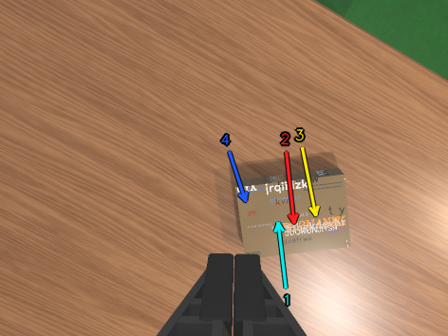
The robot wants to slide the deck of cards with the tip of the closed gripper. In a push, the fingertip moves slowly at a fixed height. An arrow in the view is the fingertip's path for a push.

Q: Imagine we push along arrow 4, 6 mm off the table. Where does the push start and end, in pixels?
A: From (229, 152) to (245, 200)

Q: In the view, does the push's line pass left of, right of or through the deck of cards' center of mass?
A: Left of it

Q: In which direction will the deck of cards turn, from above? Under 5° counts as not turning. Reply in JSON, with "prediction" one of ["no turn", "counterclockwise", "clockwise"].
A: {"prediction": "counterclockwise"}
